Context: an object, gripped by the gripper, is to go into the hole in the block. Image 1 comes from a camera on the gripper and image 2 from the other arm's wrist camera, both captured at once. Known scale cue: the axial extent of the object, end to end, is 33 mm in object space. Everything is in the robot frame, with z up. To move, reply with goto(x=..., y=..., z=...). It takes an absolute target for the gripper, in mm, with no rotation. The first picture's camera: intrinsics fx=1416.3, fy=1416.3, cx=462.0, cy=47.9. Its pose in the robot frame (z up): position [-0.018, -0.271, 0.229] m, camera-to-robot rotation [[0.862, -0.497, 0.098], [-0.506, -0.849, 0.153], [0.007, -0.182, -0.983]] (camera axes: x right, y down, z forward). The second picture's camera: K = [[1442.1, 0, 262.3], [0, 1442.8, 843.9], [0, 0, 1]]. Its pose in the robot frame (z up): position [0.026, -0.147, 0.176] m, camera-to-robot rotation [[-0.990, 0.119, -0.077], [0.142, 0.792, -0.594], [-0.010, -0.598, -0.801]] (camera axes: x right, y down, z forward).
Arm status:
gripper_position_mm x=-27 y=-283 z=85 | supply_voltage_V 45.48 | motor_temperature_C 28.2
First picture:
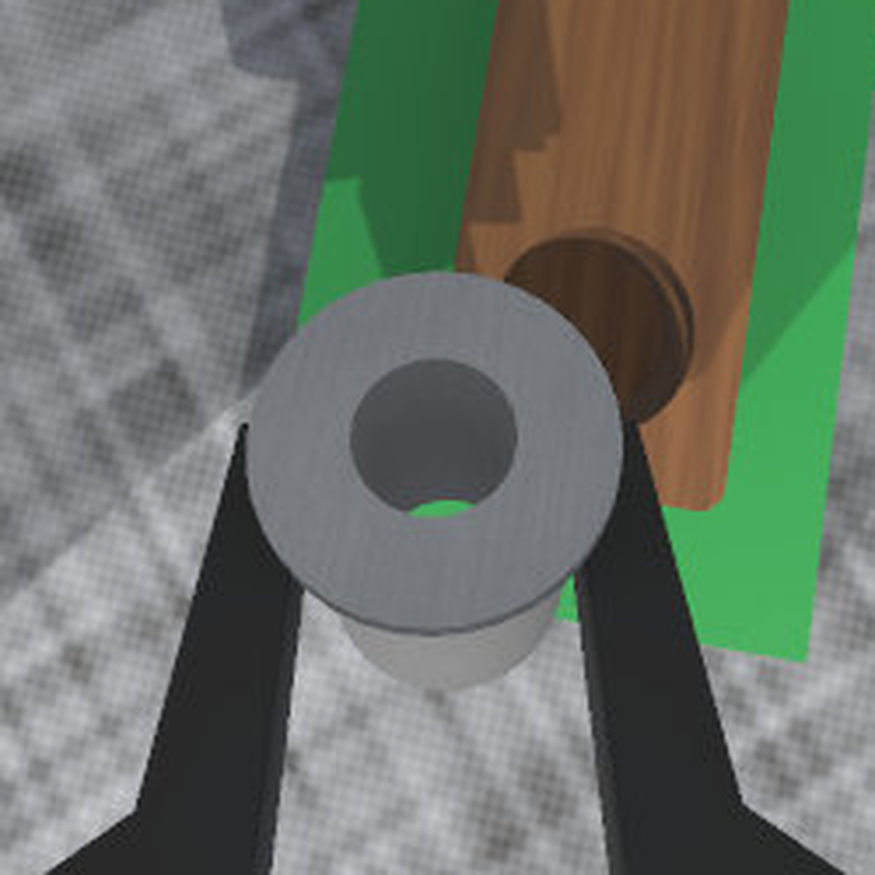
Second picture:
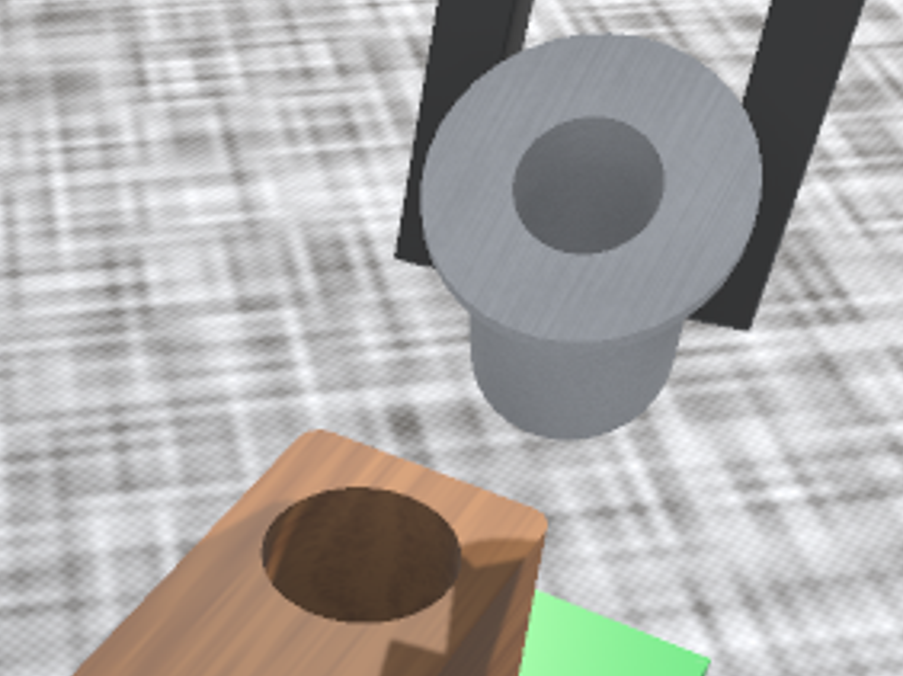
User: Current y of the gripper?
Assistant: -283
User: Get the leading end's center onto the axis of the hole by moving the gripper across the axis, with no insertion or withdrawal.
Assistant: goto(x=1, y=-271, z=85)
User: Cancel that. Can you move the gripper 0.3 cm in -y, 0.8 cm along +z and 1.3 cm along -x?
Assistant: goto(x=-40, y=-286, z=93)
